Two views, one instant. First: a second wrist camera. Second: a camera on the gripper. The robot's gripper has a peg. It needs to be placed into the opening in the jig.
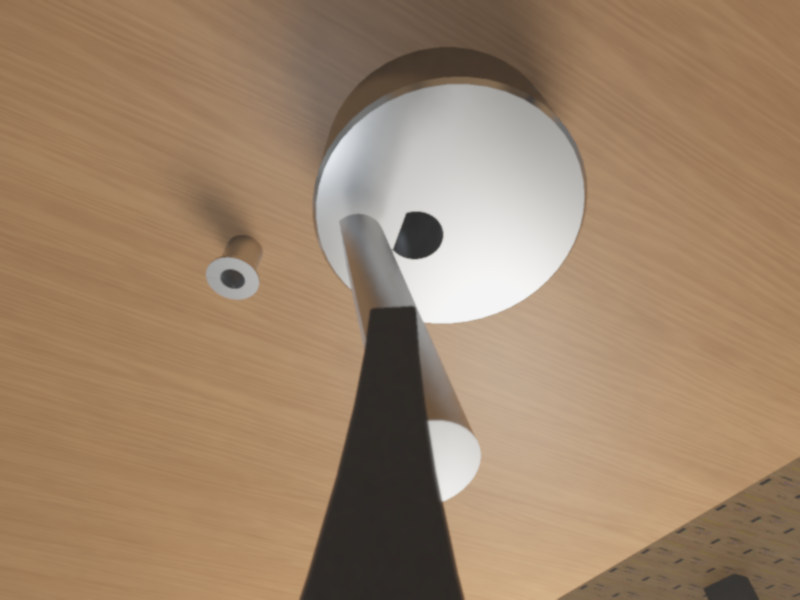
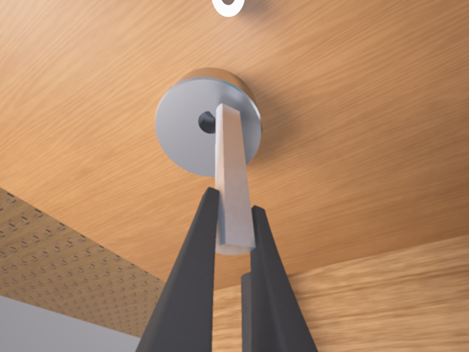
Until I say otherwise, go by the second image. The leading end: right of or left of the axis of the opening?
right

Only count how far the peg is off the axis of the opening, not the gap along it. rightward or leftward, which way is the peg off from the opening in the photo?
rightward

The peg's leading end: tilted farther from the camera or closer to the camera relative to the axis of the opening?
closer

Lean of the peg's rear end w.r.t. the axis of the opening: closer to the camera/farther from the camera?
farther

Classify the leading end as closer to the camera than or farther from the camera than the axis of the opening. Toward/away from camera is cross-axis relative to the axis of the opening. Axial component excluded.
closer

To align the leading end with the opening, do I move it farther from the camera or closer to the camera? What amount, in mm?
farther, 17.6 mm

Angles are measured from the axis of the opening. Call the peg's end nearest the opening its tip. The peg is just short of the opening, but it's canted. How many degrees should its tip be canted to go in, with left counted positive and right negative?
-7°

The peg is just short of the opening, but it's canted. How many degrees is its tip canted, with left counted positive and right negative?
+7°

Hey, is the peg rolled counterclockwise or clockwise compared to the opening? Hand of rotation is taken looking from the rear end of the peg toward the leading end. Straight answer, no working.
counterclockwise

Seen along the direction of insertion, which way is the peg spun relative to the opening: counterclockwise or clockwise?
It's spun counterclockwise.
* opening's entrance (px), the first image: (415, 236)
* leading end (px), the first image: (357, 240)
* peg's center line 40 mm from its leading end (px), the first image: (372, 288)
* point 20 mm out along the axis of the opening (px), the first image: (417, 265)
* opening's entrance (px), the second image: (210, 122)
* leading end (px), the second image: (227, 112)
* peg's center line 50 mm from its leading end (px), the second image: (230, 157)
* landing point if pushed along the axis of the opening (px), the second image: (228, 107)
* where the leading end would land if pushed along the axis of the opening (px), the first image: (359, 222)

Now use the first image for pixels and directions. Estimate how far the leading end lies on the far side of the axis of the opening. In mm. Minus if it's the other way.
-5.6

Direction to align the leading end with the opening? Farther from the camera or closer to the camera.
farther
